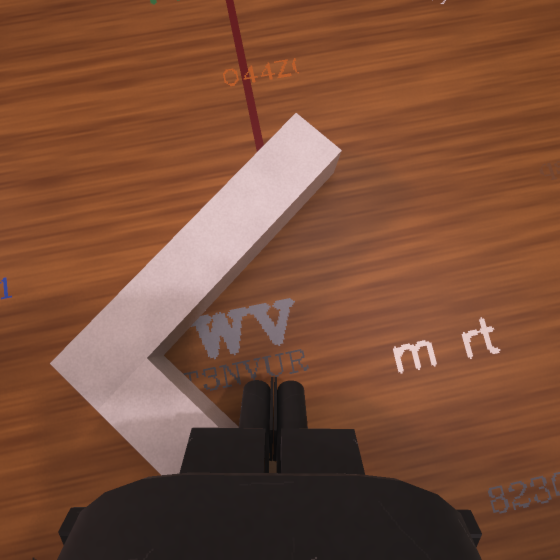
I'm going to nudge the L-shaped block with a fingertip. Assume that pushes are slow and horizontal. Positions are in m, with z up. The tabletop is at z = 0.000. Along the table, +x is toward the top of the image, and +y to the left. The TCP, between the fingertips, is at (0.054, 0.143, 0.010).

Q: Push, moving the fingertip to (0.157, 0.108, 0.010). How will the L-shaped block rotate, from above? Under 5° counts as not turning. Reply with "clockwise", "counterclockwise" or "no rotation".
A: no rotation

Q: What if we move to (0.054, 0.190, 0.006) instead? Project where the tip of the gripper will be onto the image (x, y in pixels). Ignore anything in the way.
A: (139, 390)

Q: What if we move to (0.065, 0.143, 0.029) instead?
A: (273, 362)

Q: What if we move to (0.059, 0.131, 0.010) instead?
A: (306, 376)

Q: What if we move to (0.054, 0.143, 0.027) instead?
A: (273, 400)
